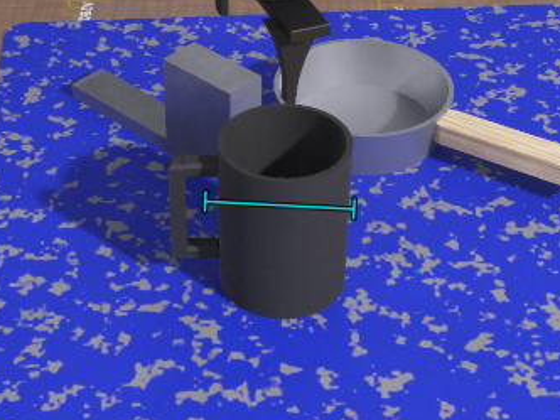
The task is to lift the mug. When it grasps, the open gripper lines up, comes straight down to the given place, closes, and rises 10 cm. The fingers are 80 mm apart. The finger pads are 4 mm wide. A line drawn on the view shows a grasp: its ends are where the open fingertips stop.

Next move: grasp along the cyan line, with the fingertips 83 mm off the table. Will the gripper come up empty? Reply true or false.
true
